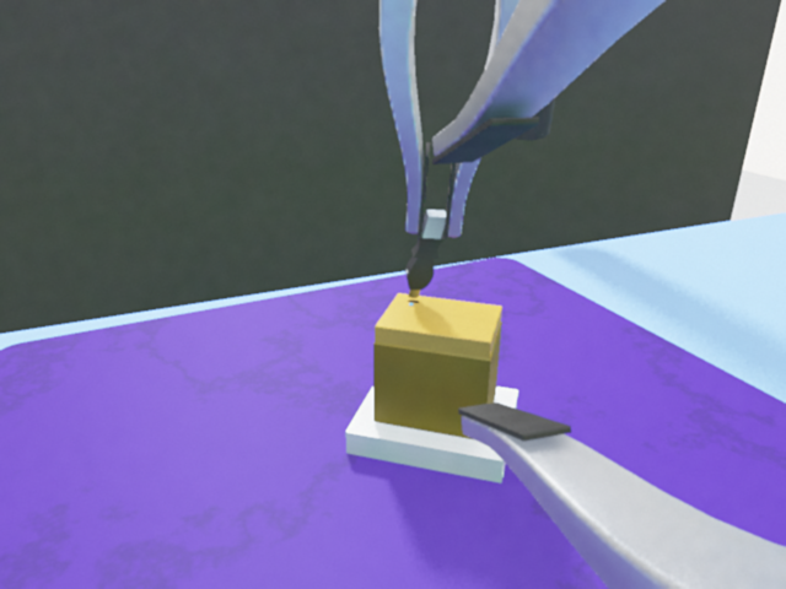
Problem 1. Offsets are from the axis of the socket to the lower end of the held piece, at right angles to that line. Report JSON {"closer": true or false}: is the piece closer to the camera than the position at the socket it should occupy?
{"closer": false}
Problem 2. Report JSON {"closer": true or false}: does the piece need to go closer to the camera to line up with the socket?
{"closer": true}
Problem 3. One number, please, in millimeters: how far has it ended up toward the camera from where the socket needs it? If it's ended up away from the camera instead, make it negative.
-3.0 mm
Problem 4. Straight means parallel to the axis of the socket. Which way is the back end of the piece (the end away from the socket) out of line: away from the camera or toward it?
Toward it
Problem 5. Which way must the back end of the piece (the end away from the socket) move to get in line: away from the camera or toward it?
Away from the camera
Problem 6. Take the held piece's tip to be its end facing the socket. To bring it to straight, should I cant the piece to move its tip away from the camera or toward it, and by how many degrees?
Tip toward the camera, 19°
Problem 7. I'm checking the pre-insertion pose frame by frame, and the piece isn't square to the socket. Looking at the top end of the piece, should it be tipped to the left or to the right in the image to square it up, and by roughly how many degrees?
To the left, about 11°
